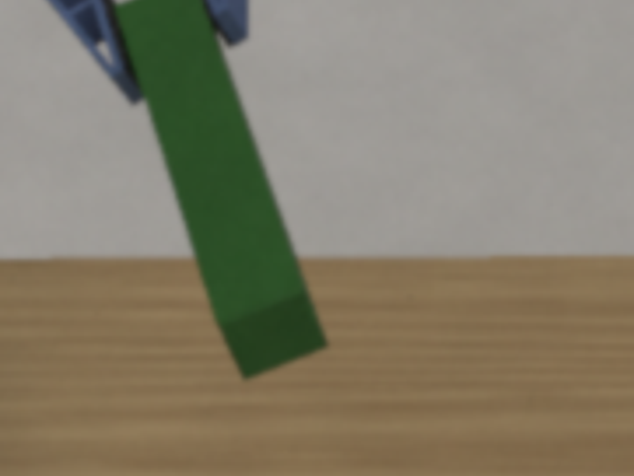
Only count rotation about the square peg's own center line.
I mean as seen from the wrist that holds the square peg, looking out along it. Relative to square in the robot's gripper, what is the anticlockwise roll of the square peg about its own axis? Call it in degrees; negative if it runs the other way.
10
